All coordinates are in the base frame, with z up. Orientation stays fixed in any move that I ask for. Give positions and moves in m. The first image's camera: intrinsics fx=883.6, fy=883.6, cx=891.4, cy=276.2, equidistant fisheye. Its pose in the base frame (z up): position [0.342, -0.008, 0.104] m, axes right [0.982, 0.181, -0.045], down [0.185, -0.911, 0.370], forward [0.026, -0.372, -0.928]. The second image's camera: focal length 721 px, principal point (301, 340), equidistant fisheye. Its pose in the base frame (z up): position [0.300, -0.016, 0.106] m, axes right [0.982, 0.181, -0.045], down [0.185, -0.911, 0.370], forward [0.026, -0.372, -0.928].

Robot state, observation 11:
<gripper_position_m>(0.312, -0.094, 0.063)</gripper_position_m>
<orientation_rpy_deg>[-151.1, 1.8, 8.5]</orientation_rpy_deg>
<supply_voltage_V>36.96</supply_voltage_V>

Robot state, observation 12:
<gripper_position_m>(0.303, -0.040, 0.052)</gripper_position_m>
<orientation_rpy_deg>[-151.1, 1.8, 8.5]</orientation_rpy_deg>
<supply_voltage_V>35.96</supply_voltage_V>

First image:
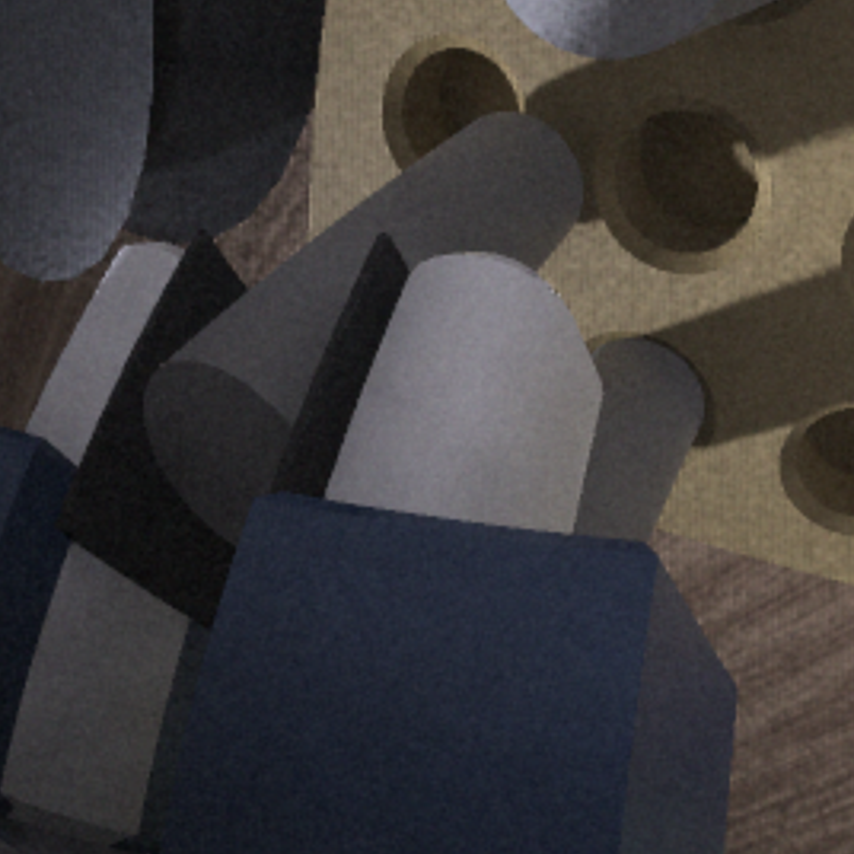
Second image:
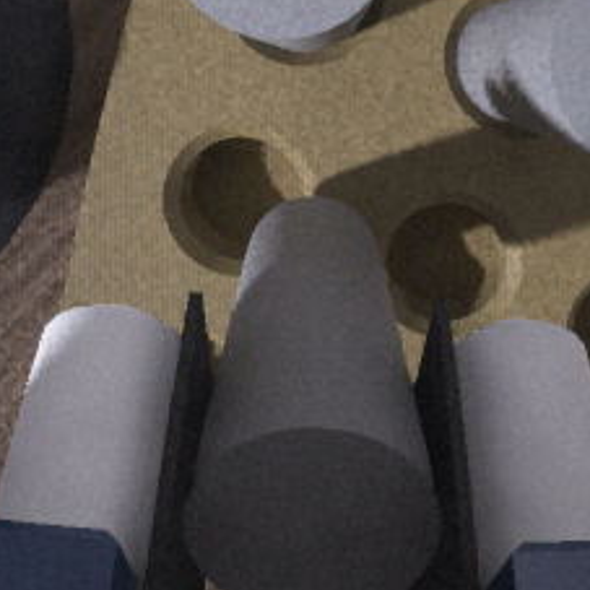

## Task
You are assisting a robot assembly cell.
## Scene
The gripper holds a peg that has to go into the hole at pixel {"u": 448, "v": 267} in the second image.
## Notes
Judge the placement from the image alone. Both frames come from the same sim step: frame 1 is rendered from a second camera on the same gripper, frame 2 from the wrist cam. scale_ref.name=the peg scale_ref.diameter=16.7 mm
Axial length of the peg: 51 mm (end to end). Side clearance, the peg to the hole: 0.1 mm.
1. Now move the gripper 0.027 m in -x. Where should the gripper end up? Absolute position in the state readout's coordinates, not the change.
(0.276, -0.040, 0.052)

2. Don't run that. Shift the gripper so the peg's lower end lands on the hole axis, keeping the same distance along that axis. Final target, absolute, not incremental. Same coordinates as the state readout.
(0.321, -0.039, 0.052)
